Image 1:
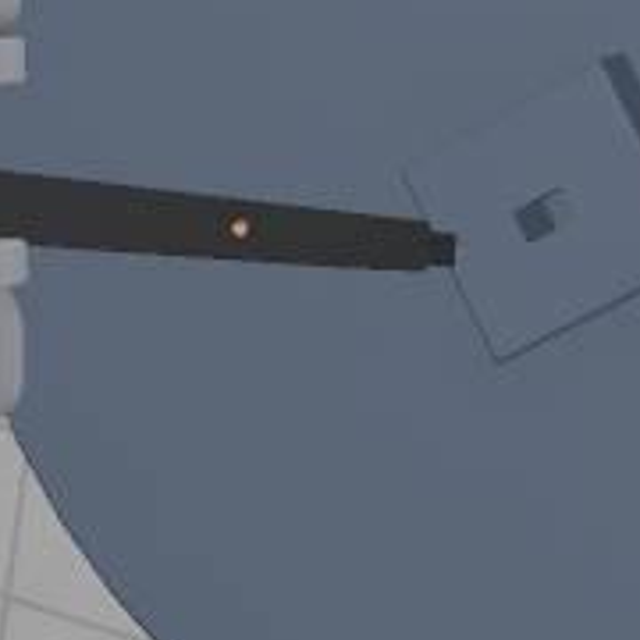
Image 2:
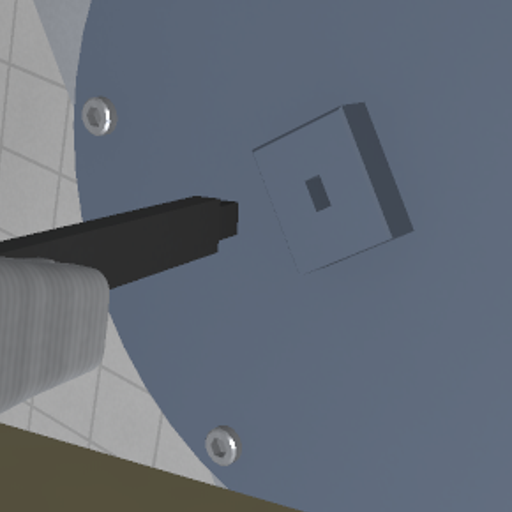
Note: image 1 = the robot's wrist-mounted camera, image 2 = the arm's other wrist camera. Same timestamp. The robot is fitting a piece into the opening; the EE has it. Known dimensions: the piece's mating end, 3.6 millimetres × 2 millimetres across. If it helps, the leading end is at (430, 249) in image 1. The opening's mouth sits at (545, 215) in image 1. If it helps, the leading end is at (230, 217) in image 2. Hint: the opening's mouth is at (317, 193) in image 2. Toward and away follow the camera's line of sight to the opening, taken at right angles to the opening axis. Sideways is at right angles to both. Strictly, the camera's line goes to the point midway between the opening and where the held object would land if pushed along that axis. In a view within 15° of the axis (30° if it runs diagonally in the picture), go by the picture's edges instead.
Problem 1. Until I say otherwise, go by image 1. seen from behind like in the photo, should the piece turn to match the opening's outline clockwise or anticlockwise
anticlockwise
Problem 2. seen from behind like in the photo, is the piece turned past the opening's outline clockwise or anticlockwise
clockwise
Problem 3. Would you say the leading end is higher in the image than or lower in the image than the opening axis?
Higher
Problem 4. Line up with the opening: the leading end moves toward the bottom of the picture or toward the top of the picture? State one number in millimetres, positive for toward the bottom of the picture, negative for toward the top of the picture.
1
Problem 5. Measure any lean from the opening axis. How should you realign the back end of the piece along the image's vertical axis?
Tilt it down
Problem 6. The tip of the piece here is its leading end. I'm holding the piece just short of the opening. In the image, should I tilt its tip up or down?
Up
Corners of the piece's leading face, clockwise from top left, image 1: (405, 231), (458, 234), (455, 267), (402, 264)
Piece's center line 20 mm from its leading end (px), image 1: (233, 230)
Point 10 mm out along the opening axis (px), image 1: (483, 242)
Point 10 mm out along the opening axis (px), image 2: (265, 206)
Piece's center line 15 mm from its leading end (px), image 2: (157, 238)
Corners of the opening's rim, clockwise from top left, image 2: (304, 181), (319, 174), (331, 205), (316, 212)
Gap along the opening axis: 17 mm
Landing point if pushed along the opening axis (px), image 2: (324, 193)
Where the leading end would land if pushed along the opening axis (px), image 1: (542, 200)
